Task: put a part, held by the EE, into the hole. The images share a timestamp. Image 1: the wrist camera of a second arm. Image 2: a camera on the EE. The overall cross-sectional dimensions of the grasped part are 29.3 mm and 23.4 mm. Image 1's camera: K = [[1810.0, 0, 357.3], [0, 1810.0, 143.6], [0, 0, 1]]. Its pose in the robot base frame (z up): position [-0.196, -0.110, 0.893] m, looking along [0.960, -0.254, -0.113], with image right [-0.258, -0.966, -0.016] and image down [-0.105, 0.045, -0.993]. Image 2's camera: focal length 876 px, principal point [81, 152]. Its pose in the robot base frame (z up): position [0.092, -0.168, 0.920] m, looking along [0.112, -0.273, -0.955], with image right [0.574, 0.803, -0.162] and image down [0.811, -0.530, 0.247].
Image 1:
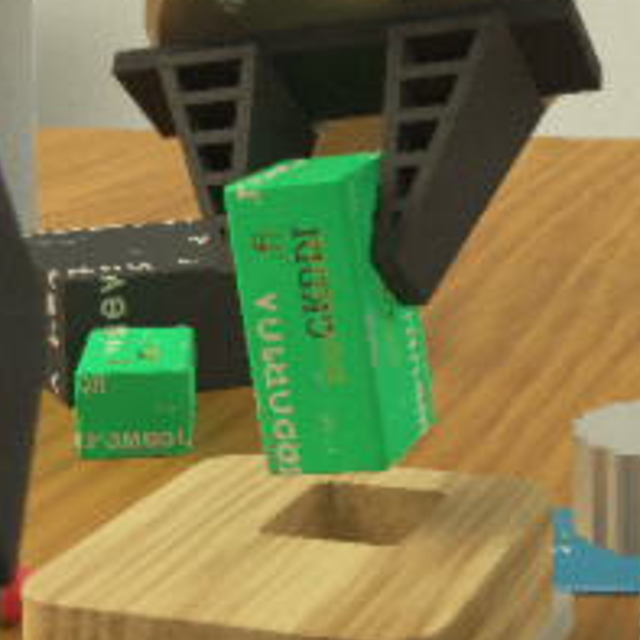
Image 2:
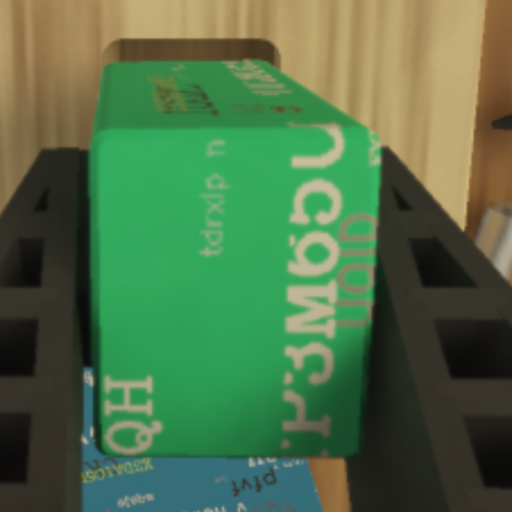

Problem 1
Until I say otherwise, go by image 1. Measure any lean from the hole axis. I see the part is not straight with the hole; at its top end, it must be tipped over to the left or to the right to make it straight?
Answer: It must be tipped to the right.
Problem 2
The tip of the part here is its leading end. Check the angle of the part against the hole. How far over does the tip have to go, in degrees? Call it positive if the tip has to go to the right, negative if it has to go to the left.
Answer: -7°
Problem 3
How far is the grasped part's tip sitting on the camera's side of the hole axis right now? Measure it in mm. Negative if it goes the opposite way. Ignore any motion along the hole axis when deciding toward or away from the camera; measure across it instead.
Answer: 0.1
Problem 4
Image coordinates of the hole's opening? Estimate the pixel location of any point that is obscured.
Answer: [355, 512]
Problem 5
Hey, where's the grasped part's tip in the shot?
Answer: [353, 449]
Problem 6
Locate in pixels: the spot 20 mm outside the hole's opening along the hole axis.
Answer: [353, 405]
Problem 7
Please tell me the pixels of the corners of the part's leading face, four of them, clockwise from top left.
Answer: [270, 476], [324, 429], [433, 424], [386, 471]
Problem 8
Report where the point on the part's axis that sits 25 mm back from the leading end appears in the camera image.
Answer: [334, 316]
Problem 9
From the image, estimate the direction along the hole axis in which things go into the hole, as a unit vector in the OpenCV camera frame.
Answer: [0.02, 0.99, 0.11]
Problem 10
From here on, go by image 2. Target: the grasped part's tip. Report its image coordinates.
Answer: [185, 164]
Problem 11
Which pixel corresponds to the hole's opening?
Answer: [189, 144]
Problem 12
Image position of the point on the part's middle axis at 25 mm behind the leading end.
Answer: [201, 212]
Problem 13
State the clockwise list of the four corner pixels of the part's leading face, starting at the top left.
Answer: [106, 66], [266, 65], [261, 257], [108, 258]
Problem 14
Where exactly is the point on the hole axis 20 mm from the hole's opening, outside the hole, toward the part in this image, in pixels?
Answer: [182, 180]
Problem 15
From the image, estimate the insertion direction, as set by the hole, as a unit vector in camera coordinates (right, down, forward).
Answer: [0.16, -0.25, 0.96]
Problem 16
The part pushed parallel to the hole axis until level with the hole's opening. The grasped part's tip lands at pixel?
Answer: [189, 144]
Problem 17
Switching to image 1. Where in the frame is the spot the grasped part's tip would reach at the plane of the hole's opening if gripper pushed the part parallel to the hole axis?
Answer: [355, 512]
